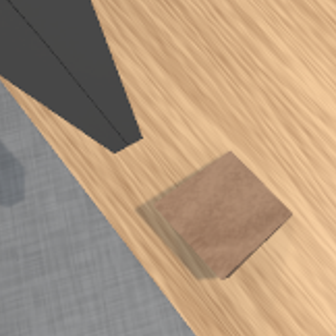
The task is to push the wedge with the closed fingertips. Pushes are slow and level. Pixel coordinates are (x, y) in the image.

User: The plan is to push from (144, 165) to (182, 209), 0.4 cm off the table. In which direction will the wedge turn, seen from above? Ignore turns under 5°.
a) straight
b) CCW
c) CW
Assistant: b
